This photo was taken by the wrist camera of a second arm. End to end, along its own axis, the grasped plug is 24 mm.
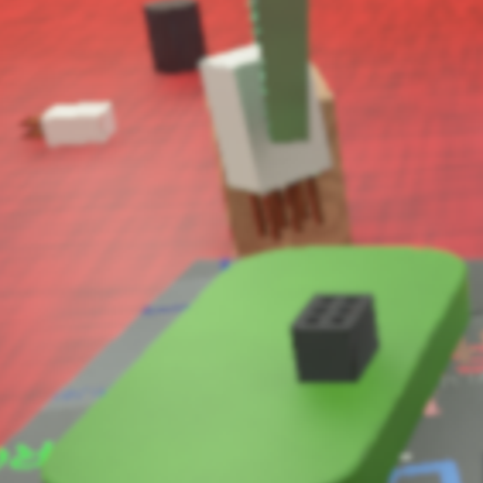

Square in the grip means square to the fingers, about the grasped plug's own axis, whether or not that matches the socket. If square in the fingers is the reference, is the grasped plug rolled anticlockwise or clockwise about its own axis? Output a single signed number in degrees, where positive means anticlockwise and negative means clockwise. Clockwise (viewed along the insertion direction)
31
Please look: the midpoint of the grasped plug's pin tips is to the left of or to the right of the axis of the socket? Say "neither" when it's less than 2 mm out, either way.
left
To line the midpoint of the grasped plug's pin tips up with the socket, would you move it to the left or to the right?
right
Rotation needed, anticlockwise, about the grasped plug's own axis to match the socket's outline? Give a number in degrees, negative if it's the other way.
37
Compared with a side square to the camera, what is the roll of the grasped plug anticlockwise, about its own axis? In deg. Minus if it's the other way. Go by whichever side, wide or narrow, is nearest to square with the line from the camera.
31
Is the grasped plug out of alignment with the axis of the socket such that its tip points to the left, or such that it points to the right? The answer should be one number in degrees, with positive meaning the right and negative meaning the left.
4
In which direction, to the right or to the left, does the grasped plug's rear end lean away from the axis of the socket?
left
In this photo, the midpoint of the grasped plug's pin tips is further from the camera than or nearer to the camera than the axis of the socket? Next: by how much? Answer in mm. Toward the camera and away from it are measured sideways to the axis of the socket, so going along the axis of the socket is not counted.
2 mm further
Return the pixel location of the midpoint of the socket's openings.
(332, 309)
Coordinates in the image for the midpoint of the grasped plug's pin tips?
(292, 229)
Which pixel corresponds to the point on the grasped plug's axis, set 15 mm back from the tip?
(268, 122)
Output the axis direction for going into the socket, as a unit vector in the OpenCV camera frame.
[0.07, 0.90, 0.43]
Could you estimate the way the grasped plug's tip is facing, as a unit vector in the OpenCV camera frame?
[0.14, 0.90, 0.42]
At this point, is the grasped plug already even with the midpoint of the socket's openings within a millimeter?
no
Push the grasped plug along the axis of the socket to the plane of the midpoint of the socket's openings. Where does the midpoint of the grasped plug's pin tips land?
(303, 309)
